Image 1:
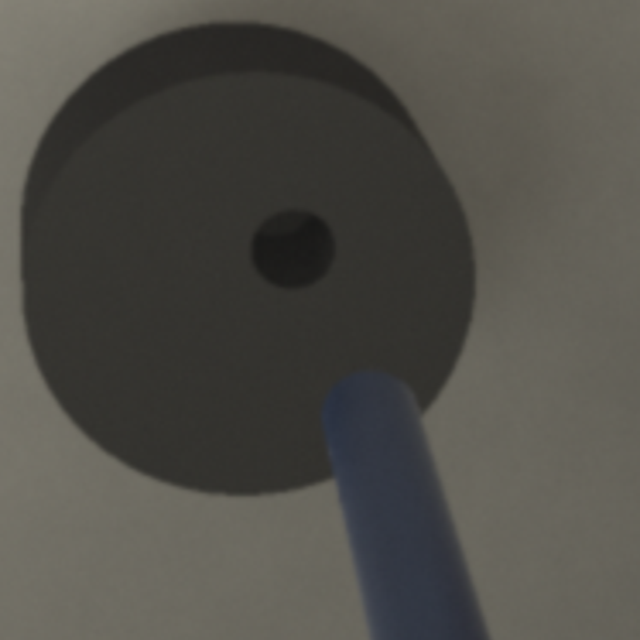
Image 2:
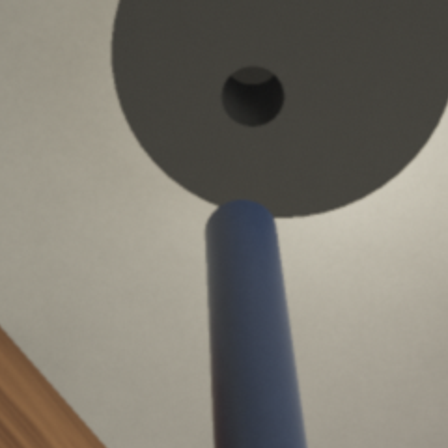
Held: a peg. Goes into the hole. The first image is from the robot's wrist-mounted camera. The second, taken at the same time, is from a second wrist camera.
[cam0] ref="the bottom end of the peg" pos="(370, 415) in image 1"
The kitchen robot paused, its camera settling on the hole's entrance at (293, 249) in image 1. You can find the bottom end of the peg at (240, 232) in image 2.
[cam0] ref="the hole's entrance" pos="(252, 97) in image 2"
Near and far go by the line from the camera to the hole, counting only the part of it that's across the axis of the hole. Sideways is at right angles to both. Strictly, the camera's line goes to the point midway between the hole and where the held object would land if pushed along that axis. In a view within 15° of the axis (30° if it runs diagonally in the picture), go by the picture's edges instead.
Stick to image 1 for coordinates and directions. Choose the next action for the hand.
Tilt the peg's rear end 3° to the right, pivoting on its tip. Move the peg 1.3 mm to the left. Then push it straight in.
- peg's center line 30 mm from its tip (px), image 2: (257, 414)
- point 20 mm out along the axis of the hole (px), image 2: (253, 170)
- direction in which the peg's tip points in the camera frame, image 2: [-0.05, -0.63, 0.77]
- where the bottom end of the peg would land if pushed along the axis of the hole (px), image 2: (241, 97)
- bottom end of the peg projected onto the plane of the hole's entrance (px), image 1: (308, 249)

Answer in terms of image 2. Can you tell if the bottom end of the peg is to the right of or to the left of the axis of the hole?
left

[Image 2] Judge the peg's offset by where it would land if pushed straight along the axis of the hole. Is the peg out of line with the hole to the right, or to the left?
left
